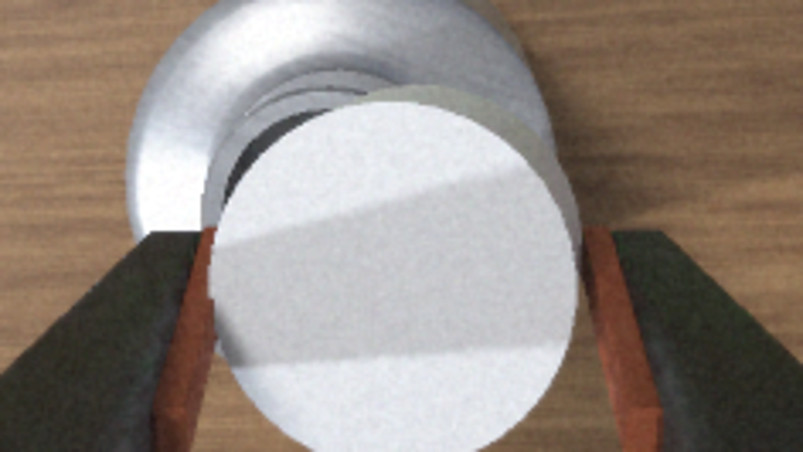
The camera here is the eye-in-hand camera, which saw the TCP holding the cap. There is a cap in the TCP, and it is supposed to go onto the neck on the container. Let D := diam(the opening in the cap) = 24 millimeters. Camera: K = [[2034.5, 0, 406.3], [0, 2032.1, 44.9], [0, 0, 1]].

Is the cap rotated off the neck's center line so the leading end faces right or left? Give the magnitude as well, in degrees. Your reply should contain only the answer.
right, 4°

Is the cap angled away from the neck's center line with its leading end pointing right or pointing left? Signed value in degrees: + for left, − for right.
-4

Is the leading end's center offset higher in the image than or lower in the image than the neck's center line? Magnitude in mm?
lower, 0.9 mm

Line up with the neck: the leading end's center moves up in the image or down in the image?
up

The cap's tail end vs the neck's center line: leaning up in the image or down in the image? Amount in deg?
up, 2°
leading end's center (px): [421, 244]
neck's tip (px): [327, 213]
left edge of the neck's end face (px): [204, 213]
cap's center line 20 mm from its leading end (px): [395, 280]

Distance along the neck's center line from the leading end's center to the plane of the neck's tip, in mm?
Unclear from nearly end-on: roughly 1 to 20 mm. A look from the side would settle it.
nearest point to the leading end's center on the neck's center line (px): [319, 232]
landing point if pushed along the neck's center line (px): [423, 224]
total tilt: 5°
